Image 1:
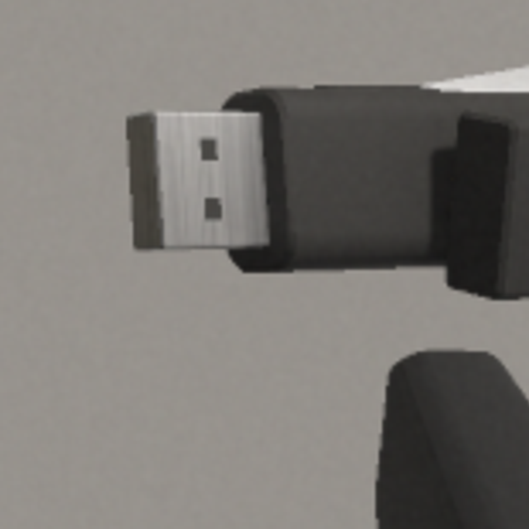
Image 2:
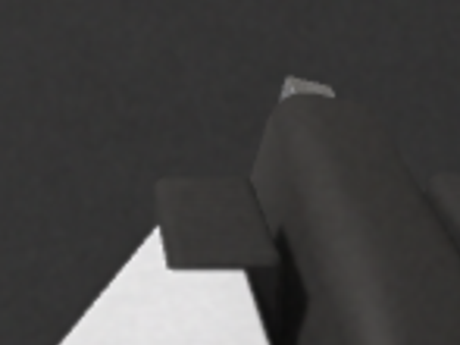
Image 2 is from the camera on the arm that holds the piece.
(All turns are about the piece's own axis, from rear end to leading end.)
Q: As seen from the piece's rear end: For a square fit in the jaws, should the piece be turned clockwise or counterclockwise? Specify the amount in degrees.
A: 14.2° counterclockwise

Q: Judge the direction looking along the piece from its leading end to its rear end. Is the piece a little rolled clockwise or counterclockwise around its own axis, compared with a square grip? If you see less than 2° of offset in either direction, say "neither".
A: Counterclockwise
